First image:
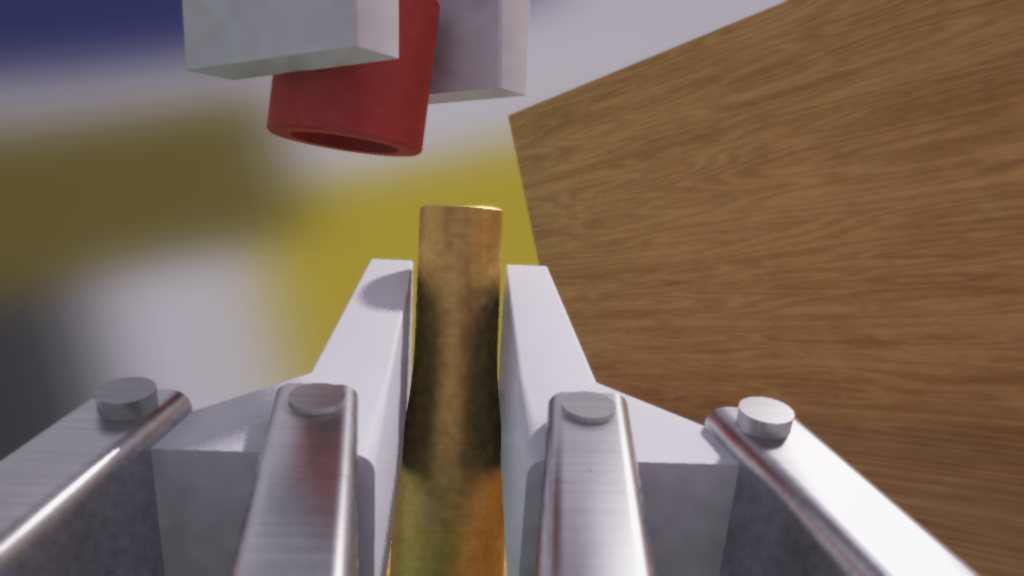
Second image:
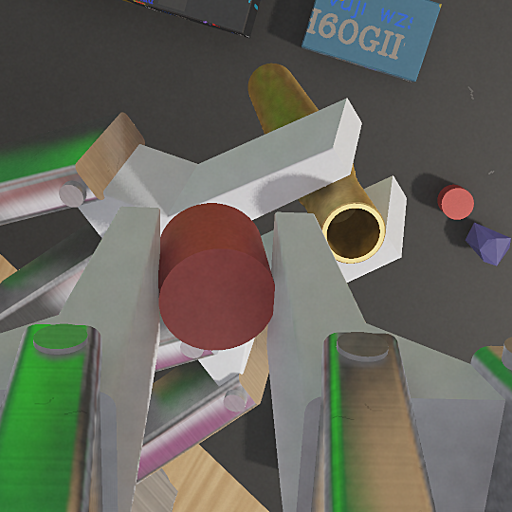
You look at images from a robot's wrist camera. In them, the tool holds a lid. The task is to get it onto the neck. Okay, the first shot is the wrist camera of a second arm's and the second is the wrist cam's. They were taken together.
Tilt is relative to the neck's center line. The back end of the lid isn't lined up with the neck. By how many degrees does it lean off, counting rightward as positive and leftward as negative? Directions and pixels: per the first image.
+5°
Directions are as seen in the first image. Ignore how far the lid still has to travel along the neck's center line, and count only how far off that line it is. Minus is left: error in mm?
-13.4 mm
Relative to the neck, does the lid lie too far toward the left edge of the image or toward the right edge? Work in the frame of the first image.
It lies too far toward the left edge.
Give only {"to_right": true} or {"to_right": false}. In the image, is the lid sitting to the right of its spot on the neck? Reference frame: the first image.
{"to_right": false}
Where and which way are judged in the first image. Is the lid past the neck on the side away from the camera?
No
